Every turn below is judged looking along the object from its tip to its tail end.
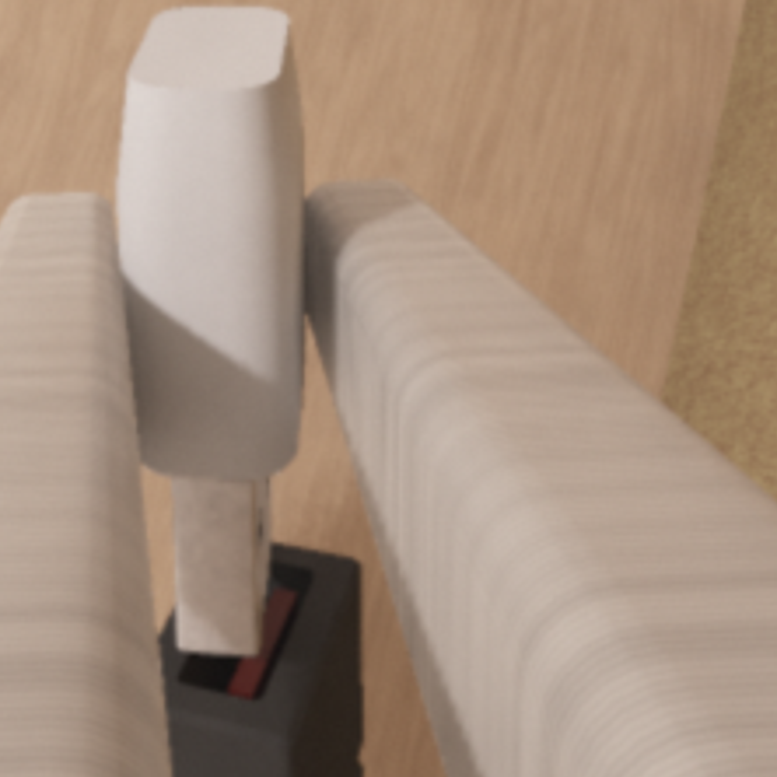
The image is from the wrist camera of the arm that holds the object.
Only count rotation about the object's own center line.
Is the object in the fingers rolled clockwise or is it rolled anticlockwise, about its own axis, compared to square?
Anticlockwise
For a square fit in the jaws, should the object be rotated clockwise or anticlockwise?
Clockwise
